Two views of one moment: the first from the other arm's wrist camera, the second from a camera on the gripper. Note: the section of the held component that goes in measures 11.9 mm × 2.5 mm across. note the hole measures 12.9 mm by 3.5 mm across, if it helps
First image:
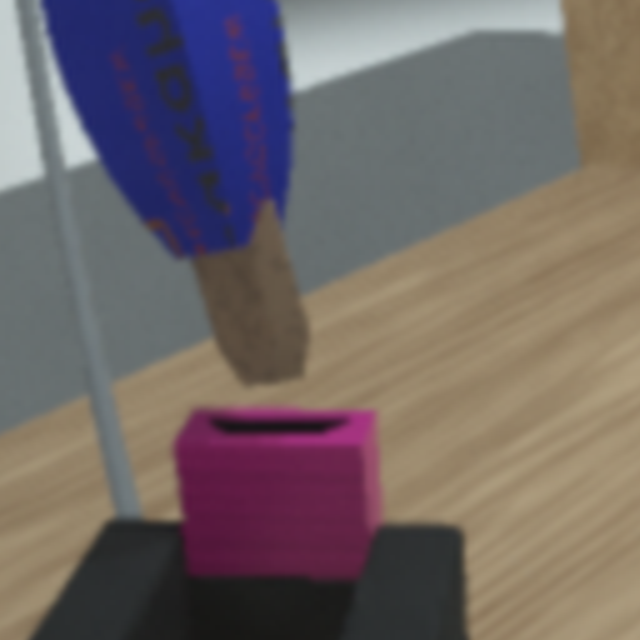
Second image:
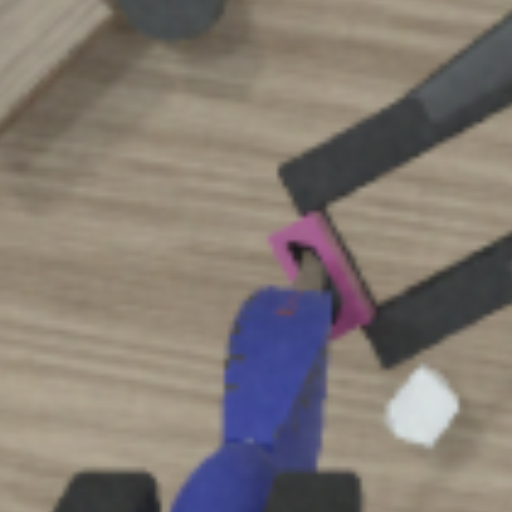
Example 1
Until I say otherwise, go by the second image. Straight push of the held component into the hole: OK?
No. Swing the held component's rear end 4° to the right and 18° toward the top of the picture, pivoting on its tip. Roll it 35° anticlockwise, as seen from its rear end. Then push it straight in.
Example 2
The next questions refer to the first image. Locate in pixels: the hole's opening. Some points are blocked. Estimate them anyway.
(275, 426)
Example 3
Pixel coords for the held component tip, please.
(268, 382)
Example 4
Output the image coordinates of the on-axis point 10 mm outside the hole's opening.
(265, 319)
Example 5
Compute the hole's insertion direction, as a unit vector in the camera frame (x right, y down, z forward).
[0.02, 0.91, 0.41]
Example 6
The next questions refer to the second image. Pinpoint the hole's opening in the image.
(318, 279)
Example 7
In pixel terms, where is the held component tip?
(316, 283)
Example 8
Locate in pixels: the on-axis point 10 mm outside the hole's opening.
(311, 285)
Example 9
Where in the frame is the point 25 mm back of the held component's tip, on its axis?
(285, 368)
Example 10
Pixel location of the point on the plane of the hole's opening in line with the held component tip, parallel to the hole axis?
(319, 281)
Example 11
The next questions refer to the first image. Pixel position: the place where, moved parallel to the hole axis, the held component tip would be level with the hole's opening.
(272, 426)
